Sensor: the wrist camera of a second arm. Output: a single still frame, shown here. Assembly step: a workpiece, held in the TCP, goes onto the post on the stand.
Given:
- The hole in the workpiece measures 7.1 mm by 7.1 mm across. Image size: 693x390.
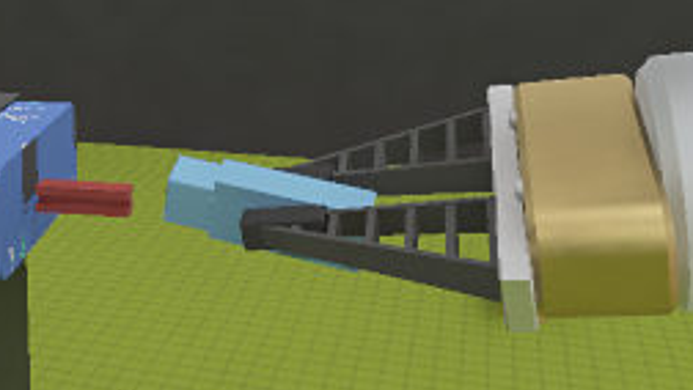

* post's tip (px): (130, 200)
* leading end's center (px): (171, 187)
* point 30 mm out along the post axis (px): (252, 207)
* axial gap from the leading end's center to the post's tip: 8 mm
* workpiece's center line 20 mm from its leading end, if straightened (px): (250, 192)
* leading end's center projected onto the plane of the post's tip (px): (138, 186)
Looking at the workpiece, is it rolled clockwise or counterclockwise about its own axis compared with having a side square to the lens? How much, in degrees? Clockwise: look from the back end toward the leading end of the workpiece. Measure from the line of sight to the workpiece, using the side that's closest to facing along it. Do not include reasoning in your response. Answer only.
counterclockwise, 32 deg
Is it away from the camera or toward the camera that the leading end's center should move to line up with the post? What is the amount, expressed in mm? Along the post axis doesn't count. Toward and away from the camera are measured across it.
Can't tell exactly from this view: probably between 18 mm toward and 3 mm toward. A closer look or another angle would help.
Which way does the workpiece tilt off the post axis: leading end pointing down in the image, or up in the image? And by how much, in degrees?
up, 10 deg
